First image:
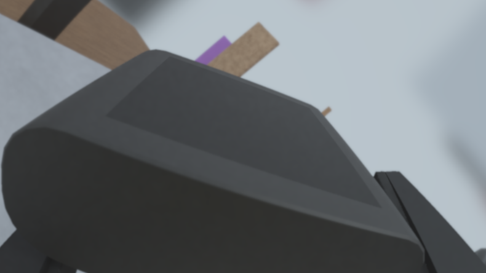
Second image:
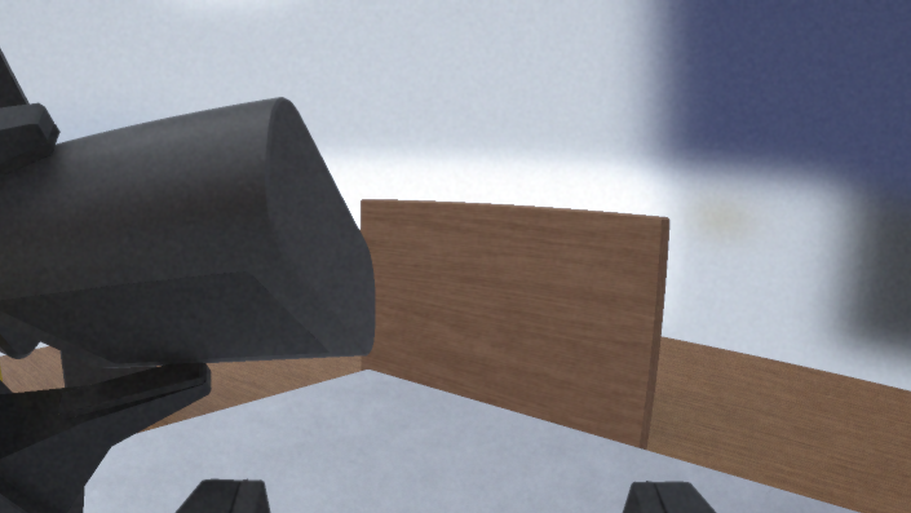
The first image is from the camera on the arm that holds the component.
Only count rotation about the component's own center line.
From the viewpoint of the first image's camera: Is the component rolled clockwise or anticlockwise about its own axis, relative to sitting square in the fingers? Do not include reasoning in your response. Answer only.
Clockwise
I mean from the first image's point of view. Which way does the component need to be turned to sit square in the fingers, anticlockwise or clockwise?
Anticlockwise
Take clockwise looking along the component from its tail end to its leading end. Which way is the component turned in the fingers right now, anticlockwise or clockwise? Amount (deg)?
20 deg clockwise
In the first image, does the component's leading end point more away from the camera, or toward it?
Away
